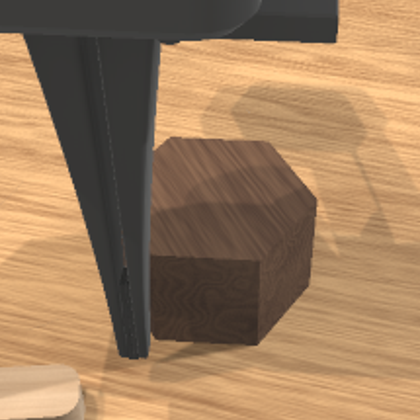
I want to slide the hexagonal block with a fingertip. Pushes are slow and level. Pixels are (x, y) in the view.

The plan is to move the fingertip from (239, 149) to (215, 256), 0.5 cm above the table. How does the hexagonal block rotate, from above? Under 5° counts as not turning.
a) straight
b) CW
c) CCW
a
